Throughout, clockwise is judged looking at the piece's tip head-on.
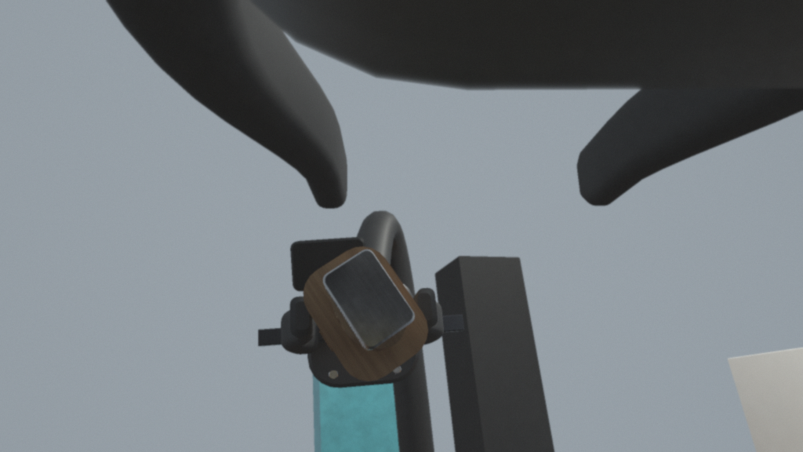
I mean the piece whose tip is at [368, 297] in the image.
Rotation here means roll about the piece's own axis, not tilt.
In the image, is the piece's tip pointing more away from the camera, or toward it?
Toward
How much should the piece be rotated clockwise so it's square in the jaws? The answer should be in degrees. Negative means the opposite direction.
30
